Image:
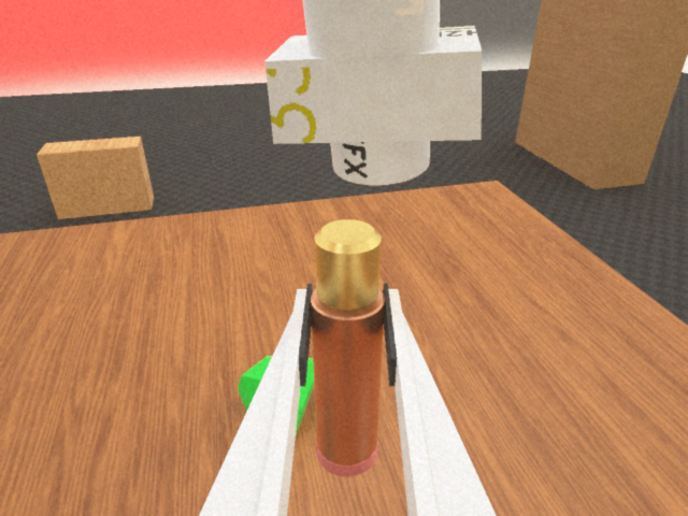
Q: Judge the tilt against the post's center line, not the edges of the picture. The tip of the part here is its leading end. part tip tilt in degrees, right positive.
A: 5
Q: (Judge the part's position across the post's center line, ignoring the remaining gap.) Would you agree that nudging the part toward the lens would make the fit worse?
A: No
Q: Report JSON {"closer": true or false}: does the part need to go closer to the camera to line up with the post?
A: {"closer": true}
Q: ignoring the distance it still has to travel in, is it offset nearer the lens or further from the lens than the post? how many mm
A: further from the lens, 10.0 mm
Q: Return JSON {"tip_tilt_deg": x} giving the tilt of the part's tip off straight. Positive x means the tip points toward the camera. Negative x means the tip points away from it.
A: {"tip_tilt_deg": -5}
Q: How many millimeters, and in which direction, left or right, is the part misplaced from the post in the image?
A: 9.4 mm, right
